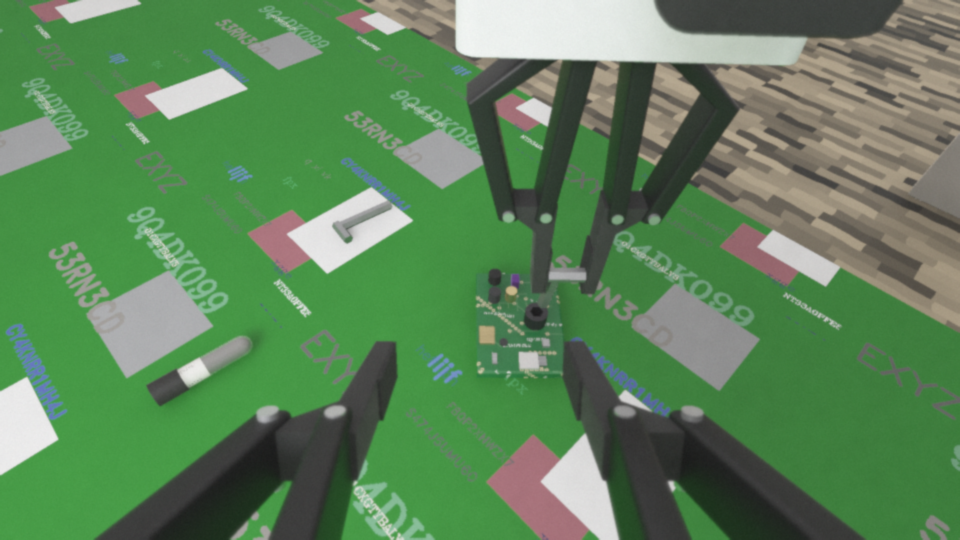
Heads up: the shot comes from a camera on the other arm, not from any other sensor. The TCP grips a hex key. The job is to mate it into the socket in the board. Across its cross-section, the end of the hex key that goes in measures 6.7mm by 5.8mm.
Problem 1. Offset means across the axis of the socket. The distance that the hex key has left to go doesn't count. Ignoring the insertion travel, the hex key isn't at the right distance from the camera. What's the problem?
It's too close to the camera.
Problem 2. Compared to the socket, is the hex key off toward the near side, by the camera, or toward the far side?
Toward the near side, 1 mm.
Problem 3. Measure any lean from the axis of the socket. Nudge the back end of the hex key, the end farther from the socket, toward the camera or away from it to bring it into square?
Away from it
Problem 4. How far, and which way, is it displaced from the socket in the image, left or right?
2 mm right
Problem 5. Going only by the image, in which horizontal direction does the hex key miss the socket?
Rightward
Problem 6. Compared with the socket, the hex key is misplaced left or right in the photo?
Right
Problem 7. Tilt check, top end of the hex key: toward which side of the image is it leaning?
Right
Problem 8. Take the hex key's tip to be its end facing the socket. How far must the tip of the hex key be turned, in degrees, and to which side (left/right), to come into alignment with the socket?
4 degrees, right
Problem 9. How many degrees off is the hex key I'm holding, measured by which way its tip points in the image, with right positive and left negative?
-4°
